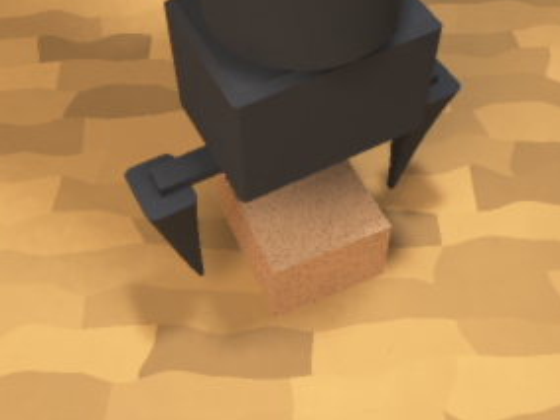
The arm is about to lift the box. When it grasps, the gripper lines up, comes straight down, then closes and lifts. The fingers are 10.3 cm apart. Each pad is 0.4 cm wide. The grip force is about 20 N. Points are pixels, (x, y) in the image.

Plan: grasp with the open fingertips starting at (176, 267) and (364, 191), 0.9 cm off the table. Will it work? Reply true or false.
true
